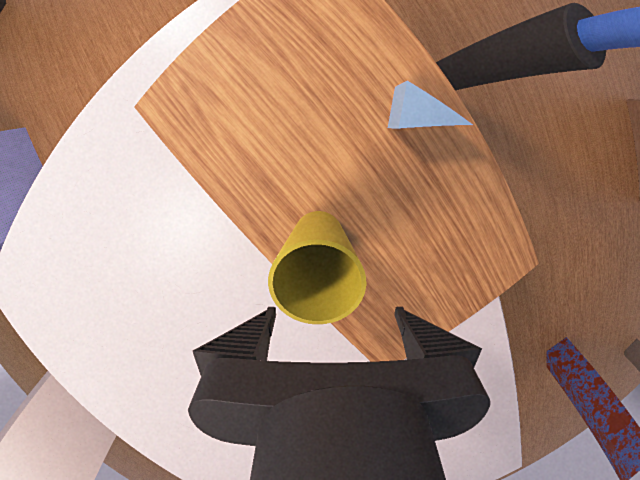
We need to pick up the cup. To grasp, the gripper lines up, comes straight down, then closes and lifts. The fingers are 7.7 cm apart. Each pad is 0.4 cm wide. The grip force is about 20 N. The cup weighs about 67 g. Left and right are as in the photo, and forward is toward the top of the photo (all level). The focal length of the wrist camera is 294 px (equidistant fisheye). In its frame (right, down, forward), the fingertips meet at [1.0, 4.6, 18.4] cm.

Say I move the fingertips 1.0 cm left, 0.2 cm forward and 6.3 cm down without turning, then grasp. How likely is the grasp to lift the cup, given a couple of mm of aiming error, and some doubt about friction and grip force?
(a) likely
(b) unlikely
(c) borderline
c

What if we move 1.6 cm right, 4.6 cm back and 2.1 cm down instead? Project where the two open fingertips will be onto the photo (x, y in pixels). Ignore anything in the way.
[304, 342] and [400, 340]

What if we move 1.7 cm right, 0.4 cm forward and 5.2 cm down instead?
[306, 269] and [402, 269]

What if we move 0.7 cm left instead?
[266, 310] and [384, 311]

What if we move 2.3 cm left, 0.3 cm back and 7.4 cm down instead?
[262, 264] and [350, 265]
